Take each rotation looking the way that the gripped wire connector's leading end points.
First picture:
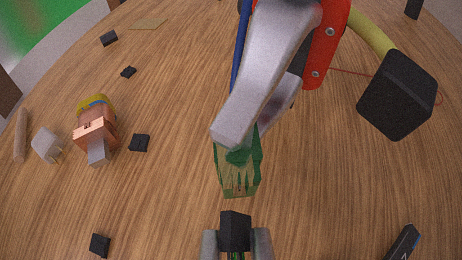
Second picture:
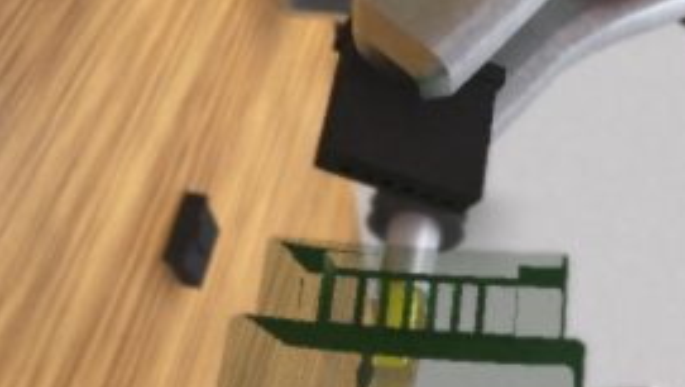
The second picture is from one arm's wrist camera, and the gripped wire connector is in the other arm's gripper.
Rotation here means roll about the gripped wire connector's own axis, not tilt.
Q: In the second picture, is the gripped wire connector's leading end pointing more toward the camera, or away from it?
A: toward
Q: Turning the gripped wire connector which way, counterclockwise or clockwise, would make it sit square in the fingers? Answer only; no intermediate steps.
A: clockwise
